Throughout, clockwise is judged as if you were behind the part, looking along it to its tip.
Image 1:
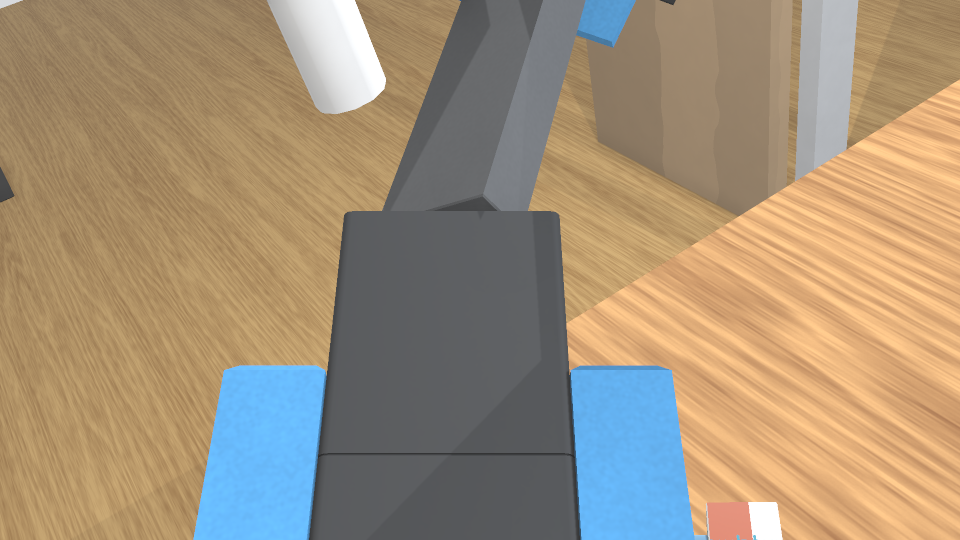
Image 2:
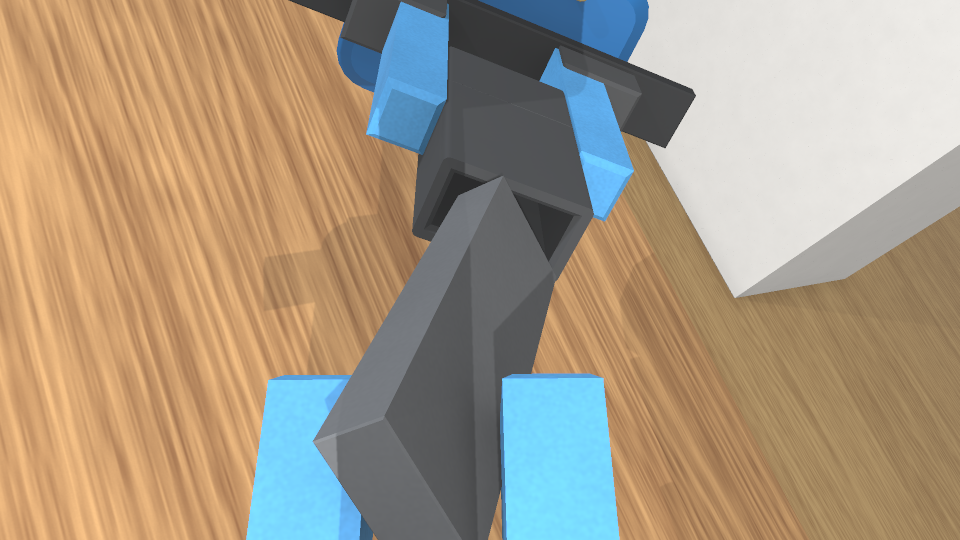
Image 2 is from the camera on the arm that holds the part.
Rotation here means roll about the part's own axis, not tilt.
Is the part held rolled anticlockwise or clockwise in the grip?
anticlockwise
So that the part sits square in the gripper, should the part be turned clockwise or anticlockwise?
clockwise
